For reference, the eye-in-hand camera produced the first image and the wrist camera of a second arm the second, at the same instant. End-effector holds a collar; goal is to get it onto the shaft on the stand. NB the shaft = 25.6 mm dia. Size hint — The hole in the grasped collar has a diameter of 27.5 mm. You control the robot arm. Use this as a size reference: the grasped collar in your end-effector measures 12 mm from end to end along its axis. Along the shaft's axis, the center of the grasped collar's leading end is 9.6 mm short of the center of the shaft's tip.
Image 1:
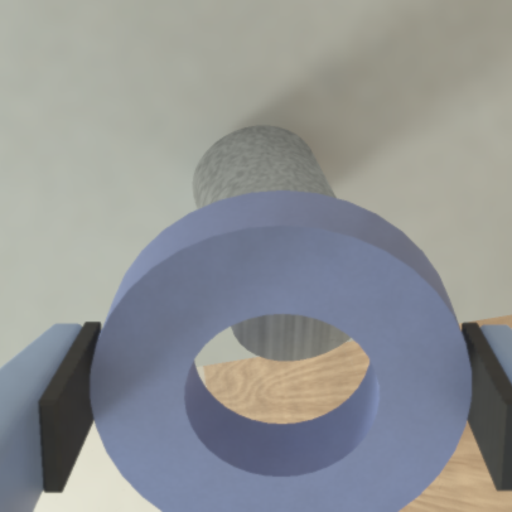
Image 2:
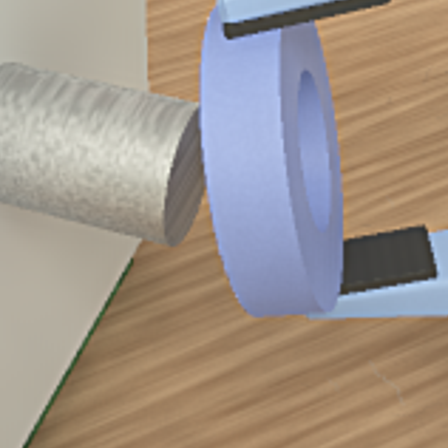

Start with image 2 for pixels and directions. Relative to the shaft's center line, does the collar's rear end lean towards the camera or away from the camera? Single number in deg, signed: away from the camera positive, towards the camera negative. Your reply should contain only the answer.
-0.9
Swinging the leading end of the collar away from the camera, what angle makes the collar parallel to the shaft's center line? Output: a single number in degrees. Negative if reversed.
-0.9
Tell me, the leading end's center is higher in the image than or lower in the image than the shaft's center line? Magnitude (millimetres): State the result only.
Higher, 5 mm
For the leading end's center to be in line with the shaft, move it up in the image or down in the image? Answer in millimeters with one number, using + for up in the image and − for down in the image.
-5
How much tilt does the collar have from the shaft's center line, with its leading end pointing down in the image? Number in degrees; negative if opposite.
18.8
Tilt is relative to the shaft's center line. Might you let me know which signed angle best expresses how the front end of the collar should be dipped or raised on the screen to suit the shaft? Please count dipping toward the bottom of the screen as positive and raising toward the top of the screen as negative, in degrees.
-18.8°
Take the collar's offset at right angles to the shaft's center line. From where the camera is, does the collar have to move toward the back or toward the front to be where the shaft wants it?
back
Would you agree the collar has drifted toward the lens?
Yes
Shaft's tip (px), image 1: (305, 304)
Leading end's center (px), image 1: (282, 350)
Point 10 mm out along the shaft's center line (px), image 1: (322, 346)
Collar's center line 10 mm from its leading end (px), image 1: (282, 389)
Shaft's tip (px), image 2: (189, 176)
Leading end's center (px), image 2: (243, 159)
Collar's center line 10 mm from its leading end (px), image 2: (301, 152)
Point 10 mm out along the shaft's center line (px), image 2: (244, 188)
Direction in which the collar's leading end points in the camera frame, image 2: [-0.95, 0.10, 0.31]
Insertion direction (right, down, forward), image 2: [-0.93, -0.23, 0.30]
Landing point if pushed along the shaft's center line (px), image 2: (190, 146)
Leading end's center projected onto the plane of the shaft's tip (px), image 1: (268, 309)
